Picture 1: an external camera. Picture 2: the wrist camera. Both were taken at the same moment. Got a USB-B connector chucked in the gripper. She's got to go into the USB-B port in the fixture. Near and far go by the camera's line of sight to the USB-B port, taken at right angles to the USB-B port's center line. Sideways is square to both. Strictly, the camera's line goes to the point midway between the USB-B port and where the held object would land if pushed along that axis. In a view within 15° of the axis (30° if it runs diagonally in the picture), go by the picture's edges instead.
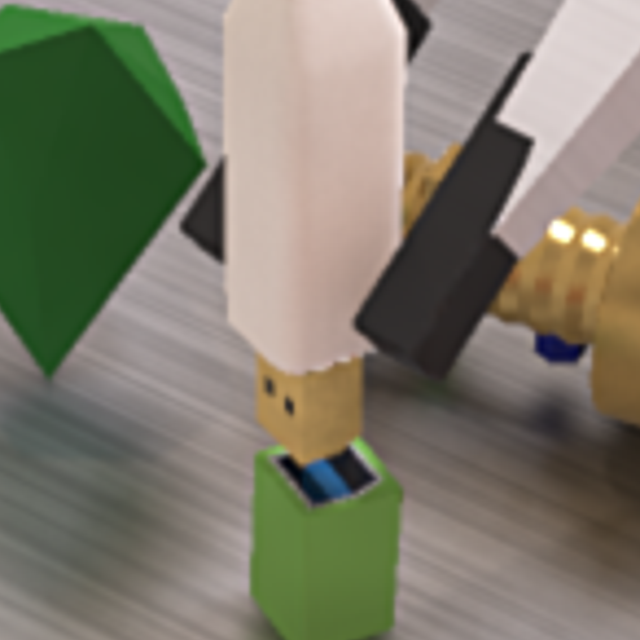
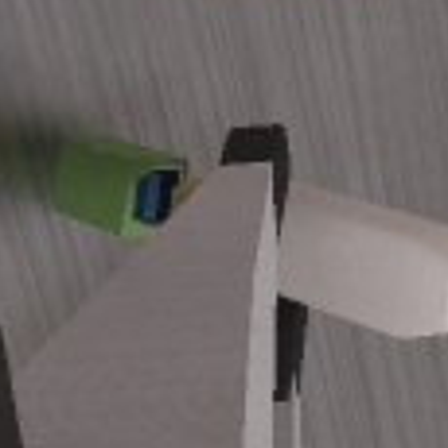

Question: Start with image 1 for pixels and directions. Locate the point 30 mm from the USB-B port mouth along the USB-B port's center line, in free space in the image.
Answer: [343, 202]
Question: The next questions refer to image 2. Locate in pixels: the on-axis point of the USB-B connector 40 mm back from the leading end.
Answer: [408, 275]
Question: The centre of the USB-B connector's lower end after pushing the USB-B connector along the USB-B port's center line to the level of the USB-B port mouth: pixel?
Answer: [166, 197]
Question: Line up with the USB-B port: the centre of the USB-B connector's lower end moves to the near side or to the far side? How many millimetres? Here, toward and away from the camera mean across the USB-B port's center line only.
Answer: near side, 1.8 mm
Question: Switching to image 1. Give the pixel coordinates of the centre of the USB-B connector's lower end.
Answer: [312, 433]
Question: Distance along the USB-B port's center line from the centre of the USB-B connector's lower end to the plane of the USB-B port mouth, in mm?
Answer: 5.0 mm
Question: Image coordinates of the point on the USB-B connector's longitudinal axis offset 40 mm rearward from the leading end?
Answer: [313, 62]
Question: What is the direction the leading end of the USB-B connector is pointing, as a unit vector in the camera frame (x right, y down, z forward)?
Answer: [-0.05, 0.79, 0.60]
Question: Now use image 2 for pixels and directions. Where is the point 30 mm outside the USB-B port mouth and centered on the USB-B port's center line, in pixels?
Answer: [303, 246]
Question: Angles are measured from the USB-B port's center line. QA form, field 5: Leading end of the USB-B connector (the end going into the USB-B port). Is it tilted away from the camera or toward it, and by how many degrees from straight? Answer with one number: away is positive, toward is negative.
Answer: -2°
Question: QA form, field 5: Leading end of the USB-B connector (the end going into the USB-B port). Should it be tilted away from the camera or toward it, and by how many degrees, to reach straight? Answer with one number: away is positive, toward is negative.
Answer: 2°
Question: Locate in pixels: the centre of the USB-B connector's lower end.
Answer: [188, 205]
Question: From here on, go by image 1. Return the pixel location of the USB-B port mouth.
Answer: [328, 472]
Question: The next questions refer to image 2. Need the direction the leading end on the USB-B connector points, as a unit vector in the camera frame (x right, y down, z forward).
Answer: [-0.77, -0.13, 0.63]
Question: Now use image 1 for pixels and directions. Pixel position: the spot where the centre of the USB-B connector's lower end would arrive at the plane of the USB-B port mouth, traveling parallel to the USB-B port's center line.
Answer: [310, 476]
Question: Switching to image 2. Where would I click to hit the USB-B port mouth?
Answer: [156, 197]
